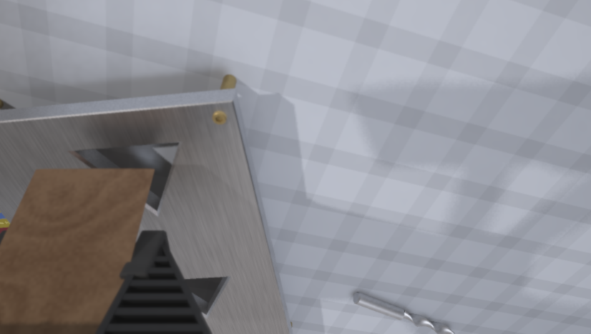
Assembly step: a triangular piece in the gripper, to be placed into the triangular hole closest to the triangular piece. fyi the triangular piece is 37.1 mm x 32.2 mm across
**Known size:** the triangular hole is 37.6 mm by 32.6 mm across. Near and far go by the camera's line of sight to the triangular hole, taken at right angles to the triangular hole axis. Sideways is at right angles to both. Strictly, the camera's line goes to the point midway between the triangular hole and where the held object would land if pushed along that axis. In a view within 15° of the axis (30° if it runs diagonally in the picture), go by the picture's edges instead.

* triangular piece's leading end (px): [109, 185]
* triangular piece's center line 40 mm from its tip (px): [68, 305]
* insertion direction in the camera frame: [0.00, -0.64, 0.77]
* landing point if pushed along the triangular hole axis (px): [120, 164]
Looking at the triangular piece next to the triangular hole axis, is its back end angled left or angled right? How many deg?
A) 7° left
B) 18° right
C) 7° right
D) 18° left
C
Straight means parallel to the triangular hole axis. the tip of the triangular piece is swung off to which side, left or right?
left
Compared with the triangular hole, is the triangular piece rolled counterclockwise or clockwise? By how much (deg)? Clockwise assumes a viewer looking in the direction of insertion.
clockwise, 6°
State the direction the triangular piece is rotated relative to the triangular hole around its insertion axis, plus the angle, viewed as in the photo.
clockwise, 6°
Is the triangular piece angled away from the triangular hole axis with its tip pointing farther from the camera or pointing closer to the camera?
closer
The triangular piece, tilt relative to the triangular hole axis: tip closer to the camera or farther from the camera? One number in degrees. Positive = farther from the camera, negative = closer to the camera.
-11
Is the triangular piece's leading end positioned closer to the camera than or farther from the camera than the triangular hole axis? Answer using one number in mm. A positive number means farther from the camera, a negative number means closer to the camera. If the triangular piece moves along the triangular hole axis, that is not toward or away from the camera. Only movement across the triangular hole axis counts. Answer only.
-0.2
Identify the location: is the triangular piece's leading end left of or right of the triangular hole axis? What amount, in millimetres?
left, 6.1 mm
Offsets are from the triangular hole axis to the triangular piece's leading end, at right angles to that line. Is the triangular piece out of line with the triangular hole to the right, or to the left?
left
